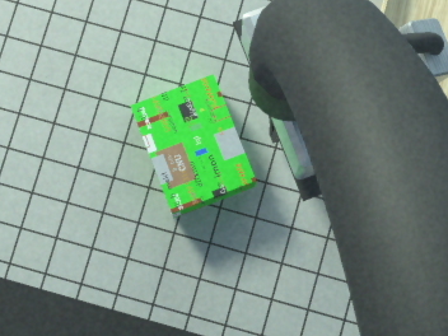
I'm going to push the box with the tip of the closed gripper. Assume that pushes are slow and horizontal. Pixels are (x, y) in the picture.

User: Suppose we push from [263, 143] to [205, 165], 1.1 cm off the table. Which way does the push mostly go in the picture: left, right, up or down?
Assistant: left

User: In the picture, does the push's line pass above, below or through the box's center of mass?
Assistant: Below it

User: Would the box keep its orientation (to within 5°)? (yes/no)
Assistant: no
